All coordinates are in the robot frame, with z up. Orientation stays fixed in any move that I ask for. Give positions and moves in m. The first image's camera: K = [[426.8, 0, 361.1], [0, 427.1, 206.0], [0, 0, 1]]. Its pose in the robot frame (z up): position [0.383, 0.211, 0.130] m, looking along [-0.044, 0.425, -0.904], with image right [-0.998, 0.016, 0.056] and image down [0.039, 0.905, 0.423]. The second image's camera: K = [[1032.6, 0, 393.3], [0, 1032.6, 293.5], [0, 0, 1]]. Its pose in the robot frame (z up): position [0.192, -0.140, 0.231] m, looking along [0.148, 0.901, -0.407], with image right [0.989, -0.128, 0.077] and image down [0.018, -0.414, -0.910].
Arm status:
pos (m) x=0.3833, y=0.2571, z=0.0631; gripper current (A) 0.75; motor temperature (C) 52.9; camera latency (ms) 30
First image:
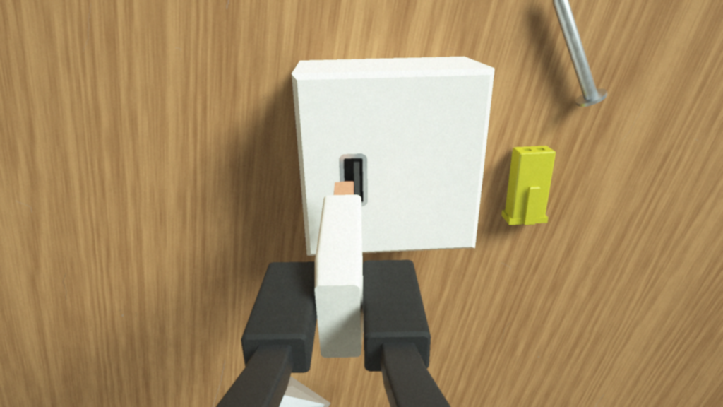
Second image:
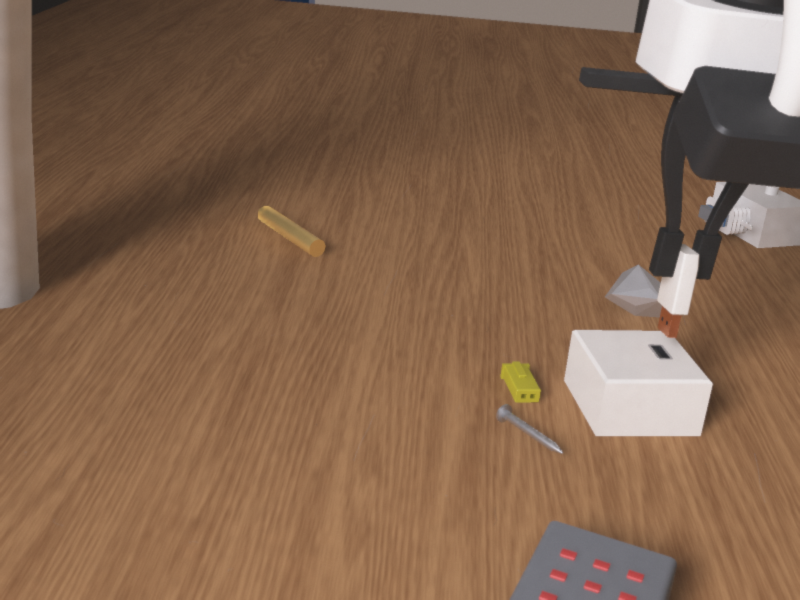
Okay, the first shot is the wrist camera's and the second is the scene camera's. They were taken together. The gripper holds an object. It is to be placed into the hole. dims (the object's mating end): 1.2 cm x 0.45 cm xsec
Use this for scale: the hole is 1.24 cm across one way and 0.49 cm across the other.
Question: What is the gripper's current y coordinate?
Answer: 0.2571
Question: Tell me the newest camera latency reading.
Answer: 30 ms
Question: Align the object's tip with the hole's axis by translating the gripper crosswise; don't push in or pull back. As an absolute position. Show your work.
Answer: Now at x=0.3833, y=0.2571, z=0.0631
Move by x=-0.0025, y=-0.0025, z=0.0000
x: 0.3833 - 0.0025 = 0.3808
y: 0.2571 - 0.0025 = 0.2546
z: 0.0631 + 0.0000 = 0.0631
Final answer: x=0.3808, y=0.2546, z=0.0631
